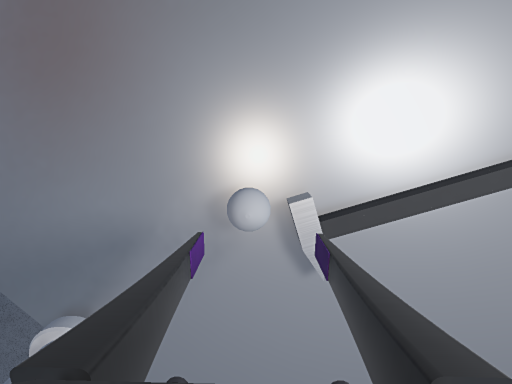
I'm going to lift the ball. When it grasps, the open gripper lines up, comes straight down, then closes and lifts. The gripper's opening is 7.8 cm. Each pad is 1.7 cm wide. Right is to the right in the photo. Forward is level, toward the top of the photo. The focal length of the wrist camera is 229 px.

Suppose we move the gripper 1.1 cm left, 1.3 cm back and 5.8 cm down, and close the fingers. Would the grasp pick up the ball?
No

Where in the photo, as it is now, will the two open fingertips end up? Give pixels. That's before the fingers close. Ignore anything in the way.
(207, 229) and (288, 229)

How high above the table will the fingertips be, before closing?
2.8 cm

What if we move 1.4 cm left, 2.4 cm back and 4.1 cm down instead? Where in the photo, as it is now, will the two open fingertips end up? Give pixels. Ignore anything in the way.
(201, 248) and (287, 249)

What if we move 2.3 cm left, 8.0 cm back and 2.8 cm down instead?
(190, 311) and (276, 313)

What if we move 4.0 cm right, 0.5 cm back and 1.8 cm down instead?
(260, 239) and (360, 241)

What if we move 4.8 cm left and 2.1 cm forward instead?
(133, 213) and (246, 215)

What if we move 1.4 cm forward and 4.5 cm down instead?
(215, 206) and (304, 207)

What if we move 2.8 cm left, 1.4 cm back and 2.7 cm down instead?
(180, 244) and (273, 245)

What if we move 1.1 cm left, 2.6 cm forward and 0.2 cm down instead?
(187, 206) and (300, 208)
